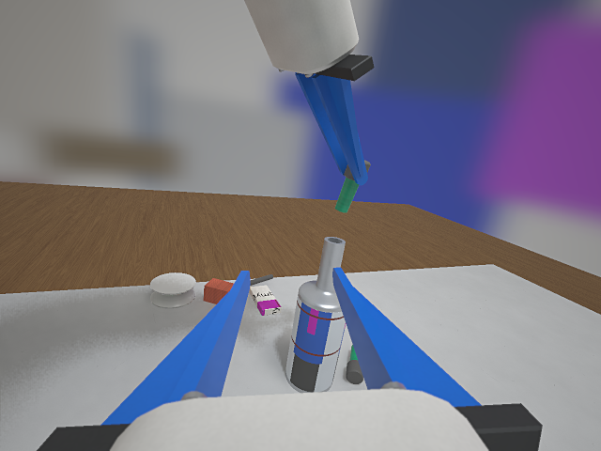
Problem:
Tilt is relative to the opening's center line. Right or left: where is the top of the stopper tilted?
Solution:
right
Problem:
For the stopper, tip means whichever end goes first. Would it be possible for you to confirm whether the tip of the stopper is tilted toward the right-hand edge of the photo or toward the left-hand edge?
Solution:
It is tilted toward the left-hand edge.
